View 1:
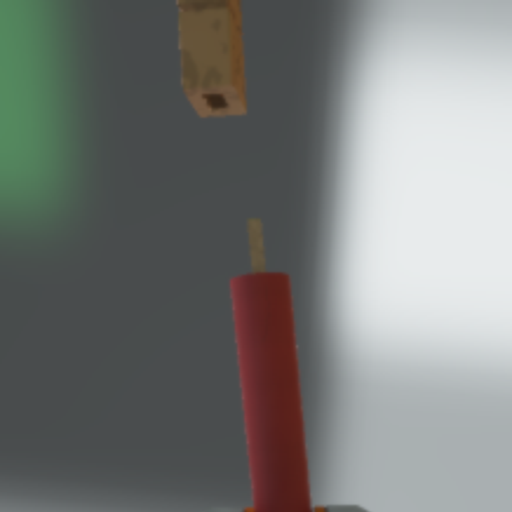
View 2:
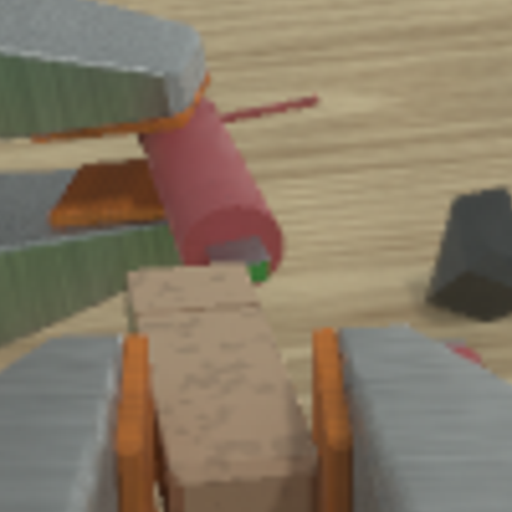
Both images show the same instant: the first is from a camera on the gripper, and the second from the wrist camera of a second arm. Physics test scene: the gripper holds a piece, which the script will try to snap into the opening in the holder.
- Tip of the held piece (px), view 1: (254, 222)
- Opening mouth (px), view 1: (216, 102)
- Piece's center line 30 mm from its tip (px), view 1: (280, 483)
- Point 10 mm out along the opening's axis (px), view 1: (221, 201)
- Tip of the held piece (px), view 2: (244, 275)
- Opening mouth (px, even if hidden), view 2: (186, 304)
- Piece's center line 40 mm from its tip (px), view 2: (186, 143)
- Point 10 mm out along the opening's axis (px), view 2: (171, 252)
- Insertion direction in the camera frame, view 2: [0.13, 0.44, -0.89]
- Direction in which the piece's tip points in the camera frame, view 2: [0.13, 0.39, -0.91]
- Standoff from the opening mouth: 11 mm
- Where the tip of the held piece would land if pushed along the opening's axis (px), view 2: (266, 334)
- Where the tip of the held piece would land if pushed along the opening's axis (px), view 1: (248, 118)
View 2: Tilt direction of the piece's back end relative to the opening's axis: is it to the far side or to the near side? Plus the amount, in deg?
Far side, 3°
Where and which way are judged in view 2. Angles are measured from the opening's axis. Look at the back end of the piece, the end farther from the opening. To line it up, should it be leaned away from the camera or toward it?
Toward it
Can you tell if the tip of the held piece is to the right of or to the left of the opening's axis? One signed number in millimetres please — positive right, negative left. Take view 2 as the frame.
4
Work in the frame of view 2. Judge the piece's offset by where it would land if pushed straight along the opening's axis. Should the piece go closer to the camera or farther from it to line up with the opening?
Closer
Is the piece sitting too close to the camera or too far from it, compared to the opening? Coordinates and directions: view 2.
Too far
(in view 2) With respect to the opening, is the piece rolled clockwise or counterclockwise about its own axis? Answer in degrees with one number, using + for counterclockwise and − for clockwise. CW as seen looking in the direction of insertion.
-8
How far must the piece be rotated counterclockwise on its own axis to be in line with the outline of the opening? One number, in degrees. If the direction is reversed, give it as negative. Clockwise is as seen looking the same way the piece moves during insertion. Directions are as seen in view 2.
8
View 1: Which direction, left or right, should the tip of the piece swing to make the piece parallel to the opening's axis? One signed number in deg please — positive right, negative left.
3
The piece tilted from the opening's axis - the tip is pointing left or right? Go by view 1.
Left
